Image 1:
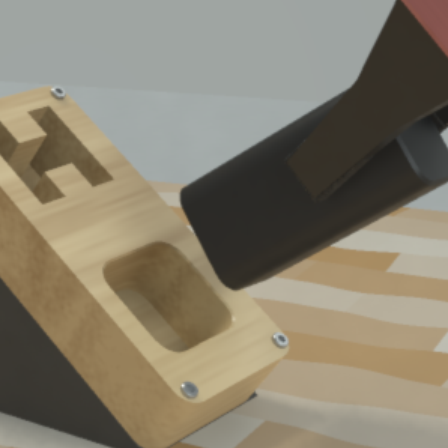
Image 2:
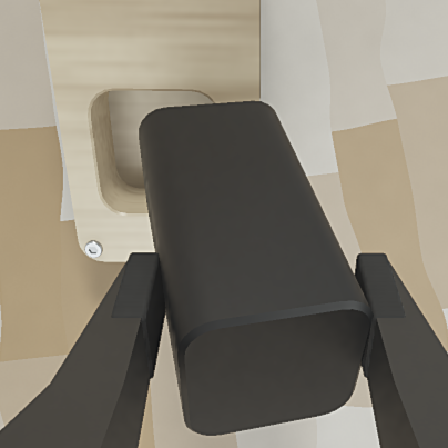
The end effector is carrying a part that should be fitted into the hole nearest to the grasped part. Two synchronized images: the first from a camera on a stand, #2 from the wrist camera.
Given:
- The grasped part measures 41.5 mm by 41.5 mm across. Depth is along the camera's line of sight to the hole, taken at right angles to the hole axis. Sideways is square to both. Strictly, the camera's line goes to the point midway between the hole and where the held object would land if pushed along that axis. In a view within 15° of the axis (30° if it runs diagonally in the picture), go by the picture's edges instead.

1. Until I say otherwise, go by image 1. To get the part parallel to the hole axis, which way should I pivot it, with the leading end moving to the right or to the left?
right
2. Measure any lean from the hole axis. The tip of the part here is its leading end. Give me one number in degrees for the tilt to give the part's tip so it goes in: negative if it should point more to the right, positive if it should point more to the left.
-21°
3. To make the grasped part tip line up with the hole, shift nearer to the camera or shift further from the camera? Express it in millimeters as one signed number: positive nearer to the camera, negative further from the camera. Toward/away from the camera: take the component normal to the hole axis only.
19.8
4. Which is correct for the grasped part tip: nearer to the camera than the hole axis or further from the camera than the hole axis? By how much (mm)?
further, 19.8 mm
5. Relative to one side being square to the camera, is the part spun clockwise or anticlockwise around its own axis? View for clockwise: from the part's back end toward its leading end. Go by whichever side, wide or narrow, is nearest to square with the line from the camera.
clockwise
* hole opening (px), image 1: [169, 294]
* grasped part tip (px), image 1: [223, 235]
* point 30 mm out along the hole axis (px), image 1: [210, 241]
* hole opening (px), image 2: [157, 156]
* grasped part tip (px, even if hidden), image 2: [210, 164]
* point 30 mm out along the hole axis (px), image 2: [143, 184]
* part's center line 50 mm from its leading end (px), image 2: [244, 275]
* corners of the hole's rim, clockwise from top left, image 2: [86, 90], [217, 92], [221, 214], [103, 214]
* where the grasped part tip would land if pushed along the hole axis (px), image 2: [214, 145]
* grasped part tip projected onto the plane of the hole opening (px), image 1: [195, 272]
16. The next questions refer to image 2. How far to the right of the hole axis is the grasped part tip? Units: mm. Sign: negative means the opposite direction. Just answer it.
16.6
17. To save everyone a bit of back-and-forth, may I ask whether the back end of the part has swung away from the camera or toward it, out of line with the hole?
Away
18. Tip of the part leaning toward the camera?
Yes
